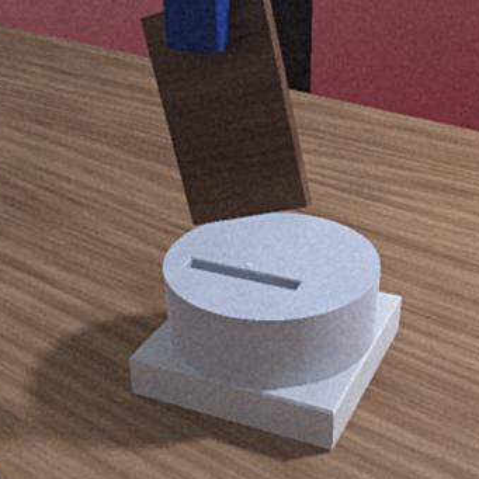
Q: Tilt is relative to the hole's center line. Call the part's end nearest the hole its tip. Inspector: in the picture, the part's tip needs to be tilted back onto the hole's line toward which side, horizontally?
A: Left

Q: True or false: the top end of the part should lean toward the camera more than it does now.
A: True

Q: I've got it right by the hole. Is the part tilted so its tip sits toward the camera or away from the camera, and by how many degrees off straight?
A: Tip toward the camera, 18°

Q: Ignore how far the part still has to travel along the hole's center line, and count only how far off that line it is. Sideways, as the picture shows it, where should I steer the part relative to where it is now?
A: Further left

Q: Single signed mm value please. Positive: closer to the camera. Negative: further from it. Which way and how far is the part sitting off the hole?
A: 11

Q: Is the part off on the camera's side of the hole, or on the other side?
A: the camera's side
